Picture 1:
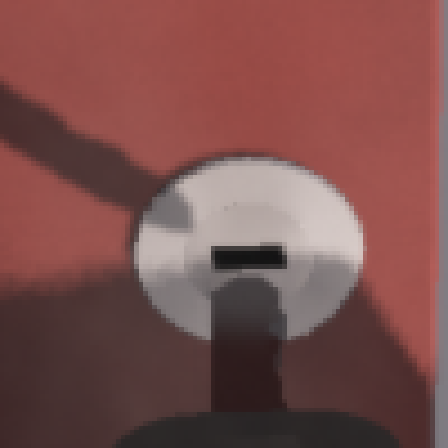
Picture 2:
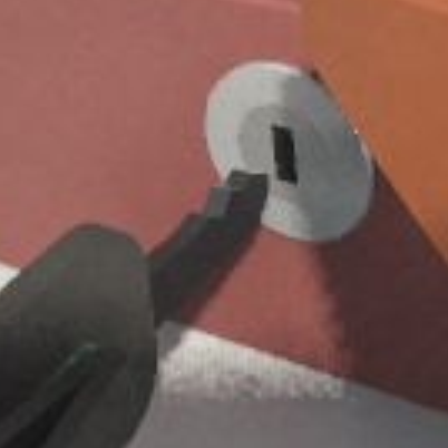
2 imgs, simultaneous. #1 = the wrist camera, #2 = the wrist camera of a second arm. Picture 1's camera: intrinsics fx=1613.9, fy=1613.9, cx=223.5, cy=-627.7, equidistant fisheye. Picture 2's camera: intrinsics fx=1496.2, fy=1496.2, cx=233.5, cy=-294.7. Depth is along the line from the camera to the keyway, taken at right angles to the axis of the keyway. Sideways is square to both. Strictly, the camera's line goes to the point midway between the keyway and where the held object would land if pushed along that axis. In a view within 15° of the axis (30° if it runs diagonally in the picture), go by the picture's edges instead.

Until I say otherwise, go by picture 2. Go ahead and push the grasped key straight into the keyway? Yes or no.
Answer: Yes. It's lined up and straight, so push it straight in.
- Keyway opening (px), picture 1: (248,257)
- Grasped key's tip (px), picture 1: (249,286)
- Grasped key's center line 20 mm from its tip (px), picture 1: (253,400)
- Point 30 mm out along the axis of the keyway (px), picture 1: (254,425)
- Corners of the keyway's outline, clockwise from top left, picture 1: (211,246), (285,244), (285,268), (212,270)
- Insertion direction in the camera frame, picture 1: [0.00, 0.01, 1.00]
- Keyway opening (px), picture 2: (284,154)
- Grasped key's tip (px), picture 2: (259,180)
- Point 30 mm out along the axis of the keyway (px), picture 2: (139,298)
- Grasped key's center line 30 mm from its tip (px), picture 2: (105,332)
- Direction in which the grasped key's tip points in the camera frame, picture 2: [0.53, -0.26, 0.80]
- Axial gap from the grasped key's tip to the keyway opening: 6 mm
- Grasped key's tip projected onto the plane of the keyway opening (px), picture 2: (284,155)
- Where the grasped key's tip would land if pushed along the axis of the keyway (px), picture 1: (248,257)
